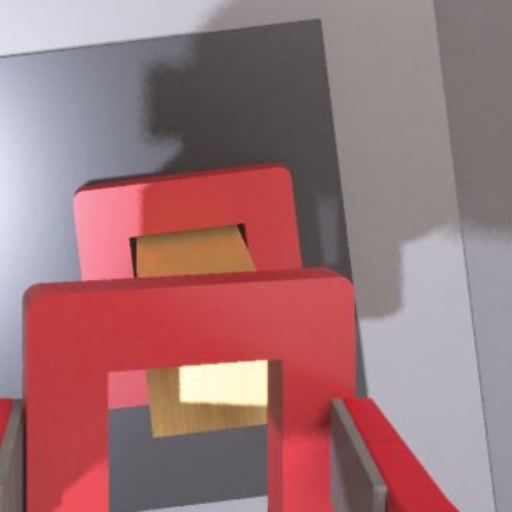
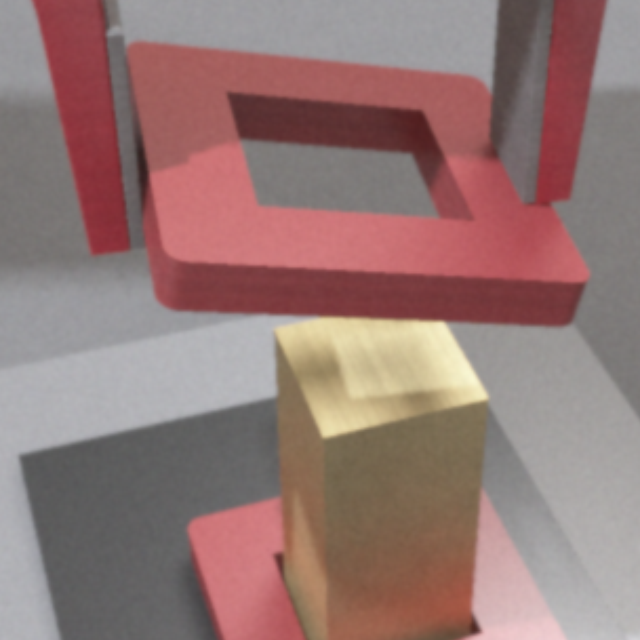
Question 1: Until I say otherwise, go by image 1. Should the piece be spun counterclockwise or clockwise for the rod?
Counterclockwise

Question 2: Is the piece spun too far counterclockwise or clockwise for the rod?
Clockwise

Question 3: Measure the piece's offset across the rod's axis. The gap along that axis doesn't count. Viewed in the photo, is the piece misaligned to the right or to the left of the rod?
Left

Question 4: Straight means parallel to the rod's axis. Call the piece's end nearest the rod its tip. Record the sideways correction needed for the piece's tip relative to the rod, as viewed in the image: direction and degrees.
Right, 12°

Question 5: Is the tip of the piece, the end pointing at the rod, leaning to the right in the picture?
No
